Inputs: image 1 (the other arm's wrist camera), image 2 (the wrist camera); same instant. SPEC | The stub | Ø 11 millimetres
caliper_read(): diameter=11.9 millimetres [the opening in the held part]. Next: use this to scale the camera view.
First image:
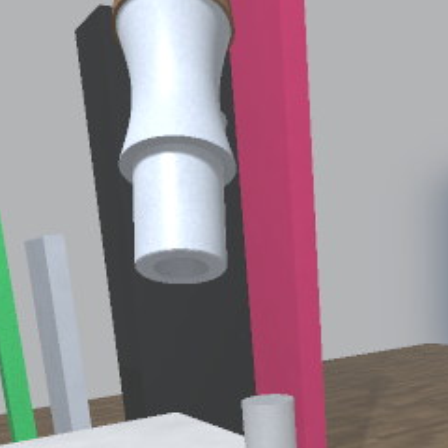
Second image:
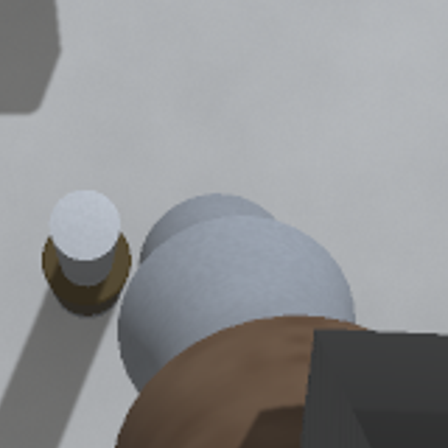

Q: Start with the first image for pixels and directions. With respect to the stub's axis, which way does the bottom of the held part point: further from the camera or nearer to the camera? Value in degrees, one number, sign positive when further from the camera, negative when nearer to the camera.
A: -22
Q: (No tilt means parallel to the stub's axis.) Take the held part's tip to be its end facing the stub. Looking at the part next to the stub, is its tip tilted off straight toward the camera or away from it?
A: Its tip is tilted off toward the camera.
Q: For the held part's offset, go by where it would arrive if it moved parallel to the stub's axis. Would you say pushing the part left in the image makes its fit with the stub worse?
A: Yes
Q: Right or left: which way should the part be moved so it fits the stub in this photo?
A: right
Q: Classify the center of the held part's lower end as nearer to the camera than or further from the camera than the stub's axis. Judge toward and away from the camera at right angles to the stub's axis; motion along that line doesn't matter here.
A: further
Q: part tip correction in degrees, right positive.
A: 3
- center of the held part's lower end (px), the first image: (181, 268)
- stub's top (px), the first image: (267, 399)
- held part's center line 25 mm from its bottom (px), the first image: (178, 158)
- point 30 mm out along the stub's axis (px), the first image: (256, 252)
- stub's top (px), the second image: (84, 225)
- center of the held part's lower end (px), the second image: (214, 267)
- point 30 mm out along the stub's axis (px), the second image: (83, 194)
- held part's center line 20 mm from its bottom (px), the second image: (232, 321)
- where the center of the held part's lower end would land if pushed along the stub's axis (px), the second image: (193, 283)
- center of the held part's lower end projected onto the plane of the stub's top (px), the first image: (194, 396)
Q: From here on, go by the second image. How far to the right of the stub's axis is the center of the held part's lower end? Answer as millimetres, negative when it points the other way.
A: 16.8
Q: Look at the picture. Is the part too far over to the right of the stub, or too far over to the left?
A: right
